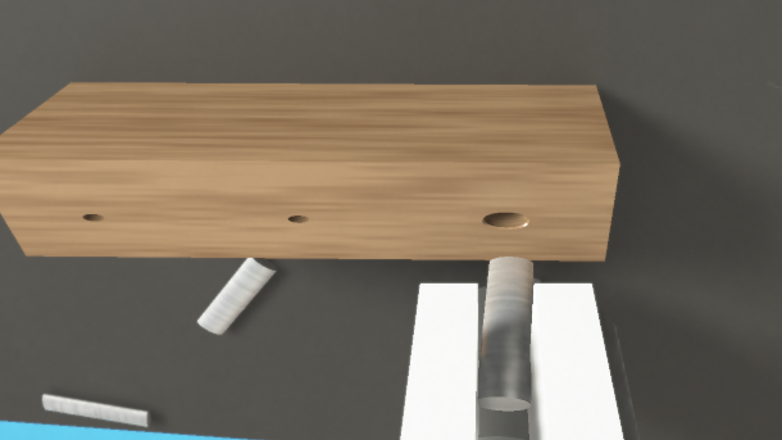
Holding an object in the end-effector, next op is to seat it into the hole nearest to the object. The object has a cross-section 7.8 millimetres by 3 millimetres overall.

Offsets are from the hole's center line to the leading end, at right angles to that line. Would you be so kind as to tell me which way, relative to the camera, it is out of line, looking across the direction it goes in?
Away from the camera

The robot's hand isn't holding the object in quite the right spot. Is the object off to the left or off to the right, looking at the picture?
It's off to the right.

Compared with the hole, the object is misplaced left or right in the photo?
Right

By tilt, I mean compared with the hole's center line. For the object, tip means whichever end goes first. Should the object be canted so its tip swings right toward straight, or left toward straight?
Left

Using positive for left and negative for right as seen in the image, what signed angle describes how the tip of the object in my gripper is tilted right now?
-3°

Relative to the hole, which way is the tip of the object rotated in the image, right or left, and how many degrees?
Right, 3 degrees
